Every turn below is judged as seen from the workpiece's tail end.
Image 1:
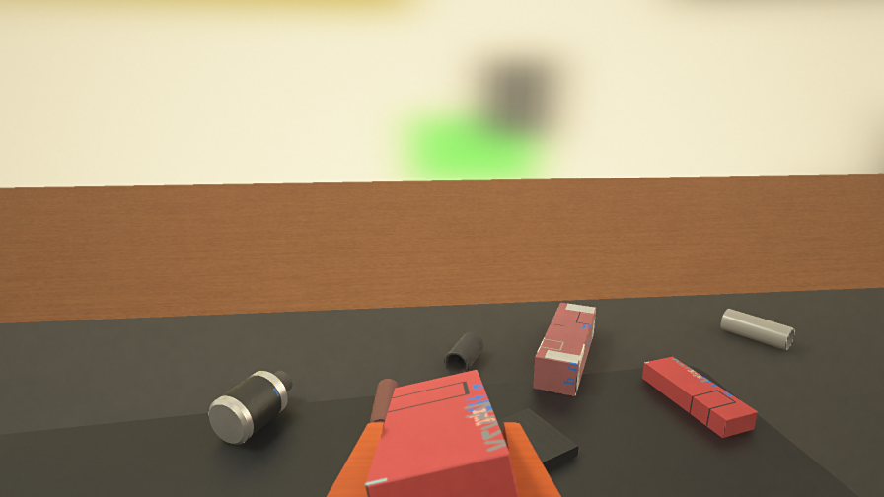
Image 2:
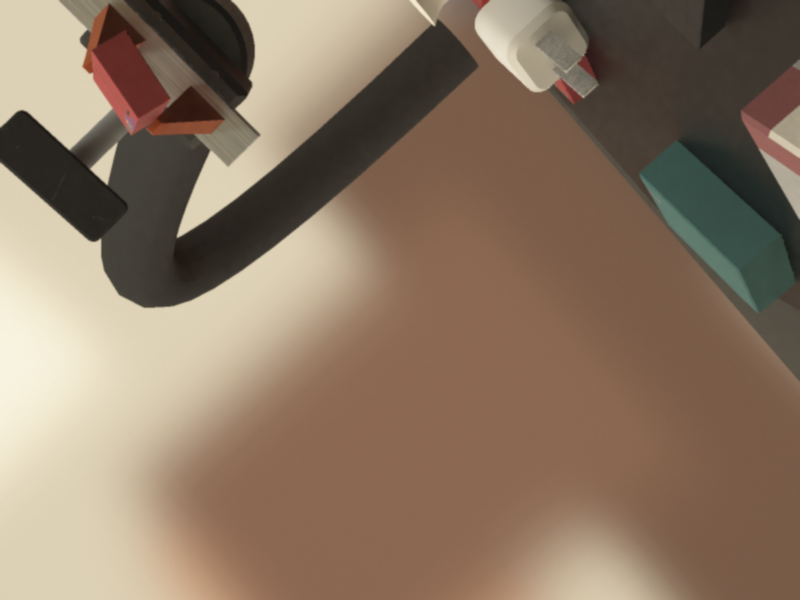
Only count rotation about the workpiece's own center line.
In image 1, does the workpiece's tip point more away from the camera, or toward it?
away

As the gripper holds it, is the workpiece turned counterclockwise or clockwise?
counterclockwise

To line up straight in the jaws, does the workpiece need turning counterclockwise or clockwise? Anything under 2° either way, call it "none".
clockwise
